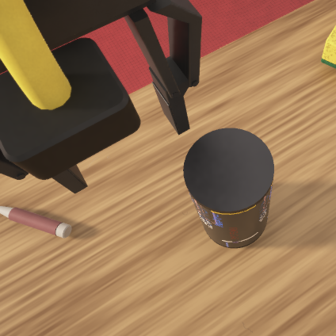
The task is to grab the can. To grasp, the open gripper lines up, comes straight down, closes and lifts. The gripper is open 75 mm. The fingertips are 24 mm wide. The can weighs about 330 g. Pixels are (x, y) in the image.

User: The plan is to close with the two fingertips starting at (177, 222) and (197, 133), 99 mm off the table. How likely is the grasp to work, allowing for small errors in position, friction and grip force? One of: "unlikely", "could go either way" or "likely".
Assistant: could go either way
